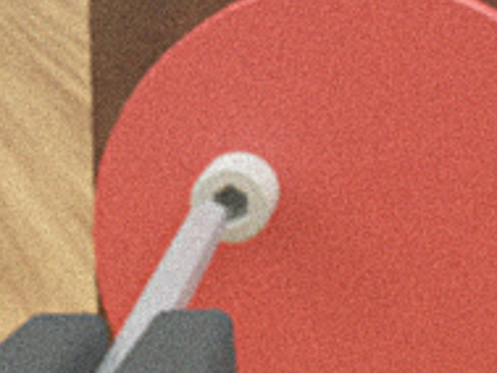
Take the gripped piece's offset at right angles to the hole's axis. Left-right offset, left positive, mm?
2.2 mm

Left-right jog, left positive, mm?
-2.2 mm

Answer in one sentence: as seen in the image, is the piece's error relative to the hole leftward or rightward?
Its error is leftward.

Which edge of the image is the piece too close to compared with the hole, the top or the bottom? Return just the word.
bottom

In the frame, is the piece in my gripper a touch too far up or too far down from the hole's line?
down

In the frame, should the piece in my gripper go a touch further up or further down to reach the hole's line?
up

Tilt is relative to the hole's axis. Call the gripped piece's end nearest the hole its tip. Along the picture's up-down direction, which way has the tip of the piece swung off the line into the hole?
Upward

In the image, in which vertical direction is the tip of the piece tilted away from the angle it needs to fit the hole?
Up
